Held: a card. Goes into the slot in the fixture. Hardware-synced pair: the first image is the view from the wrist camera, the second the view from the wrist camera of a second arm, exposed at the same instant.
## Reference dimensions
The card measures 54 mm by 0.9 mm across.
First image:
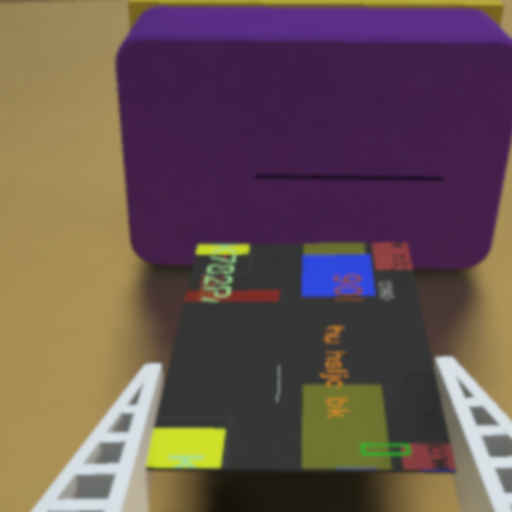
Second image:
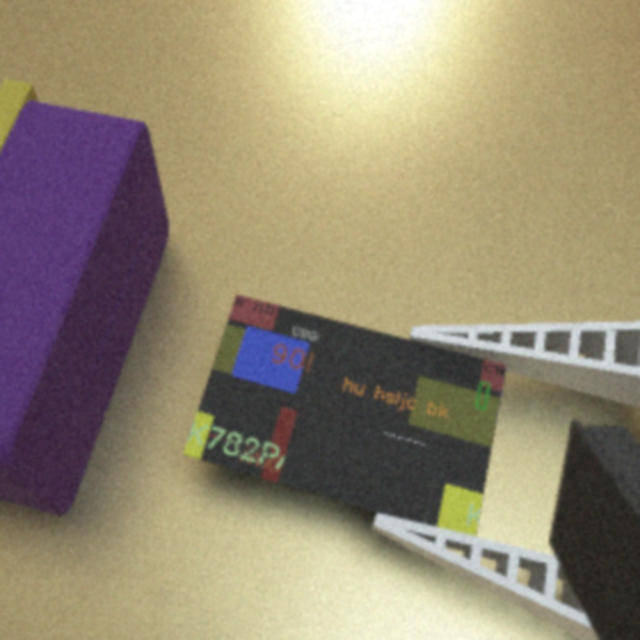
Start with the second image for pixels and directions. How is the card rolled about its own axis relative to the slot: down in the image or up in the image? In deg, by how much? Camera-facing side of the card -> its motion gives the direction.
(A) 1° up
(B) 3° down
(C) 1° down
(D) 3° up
B

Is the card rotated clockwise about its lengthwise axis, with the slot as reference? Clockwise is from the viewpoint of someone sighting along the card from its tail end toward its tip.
no

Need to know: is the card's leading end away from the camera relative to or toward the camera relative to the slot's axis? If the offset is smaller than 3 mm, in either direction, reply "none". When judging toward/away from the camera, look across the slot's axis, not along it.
none

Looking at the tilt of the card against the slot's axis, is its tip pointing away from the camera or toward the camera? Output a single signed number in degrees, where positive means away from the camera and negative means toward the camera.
0

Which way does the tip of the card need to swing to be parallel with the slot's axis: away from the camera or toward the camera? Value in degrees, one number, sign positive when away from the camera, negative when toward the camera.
0

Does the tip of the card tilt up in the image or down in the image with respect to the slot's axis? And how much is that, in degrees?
2° up

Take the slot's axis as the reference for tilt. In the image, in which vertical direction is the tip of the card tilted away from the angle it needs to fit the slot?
Up

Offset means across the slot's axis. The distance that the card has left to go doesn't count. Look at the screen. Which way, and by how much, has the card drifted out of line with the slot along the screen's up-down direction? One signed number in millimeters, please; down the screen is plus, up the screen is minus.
+15 mm

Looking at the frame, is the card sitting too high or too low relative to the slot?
Too low
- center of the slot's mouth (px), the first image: (348, 177)
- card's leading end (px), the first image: (301, 245)
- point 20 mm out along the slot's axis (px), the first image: (354, 205)
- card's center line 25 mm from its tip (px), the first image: (300, 293)
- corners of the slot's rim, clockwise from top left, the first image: (258, 174), (440, 176), (439, 181), (258, 178)
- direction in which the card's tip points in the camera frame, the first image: [0.06, -0.57, 0.82]
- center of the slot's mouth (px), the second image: (120, 299)
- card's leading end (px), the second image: (210, 370)
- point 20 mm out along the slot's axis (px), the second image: (179, 312)
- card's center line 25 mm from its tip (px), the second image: (288, 392)
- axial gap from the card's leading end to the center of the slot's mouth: 34 mm
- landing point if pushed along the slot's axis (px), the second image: (107, 346)
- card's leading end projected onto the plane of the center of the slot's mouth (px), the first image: (298, 193)
